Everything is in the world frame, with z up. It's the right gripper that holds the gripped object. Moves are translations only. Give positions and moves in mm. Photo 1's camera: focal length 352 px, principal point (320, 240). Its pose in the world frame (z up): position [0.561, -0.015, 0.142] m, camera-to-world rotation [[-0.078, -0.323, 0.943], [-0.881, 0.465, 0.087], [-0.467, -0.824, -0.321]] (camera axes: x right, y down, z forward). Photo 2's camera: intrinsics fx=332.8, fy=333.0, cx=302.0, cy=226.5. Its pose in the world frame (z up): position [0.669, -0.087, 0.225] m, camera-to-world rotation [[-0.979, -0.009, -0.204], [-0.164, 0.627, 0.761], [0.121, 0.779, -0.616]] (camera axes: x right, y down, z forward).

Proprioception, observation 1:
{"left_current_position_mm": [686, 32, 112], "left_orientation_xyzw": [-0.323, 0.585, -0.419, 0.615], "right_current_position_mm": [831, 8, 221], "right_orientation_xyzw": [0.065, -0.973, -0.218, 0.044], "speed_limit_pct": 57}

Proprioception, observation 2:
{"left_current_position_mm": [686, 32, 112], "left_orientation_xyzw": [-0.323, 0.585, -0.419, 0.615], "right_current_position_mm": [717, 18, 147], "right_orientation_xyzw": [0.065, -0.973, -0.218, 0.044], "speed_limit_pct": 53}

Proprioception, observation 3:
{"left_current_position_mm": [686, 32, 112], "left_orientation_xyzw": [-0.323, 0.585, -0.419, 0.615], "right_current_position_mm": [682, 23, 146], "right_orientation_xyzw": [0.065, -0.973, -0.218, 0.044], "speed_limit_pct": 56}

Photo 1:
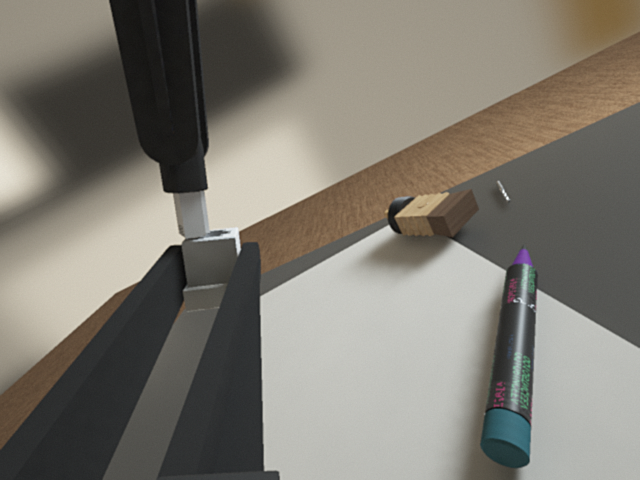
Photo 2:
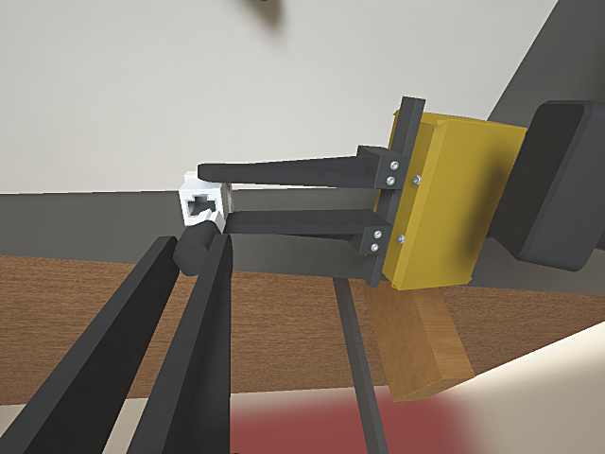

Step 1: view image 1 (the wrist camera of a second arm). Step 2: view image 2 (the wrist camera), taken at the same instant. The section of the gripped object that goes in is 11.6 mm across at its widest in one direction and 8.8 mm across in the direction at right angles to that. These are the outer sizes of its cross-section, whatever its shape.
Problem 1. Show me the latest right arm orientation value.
[0.065, -0.973, -0.218, 0.044]

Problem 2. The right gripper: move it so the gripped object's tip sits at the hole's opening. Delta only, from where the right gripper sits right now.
[4, -5, -3]
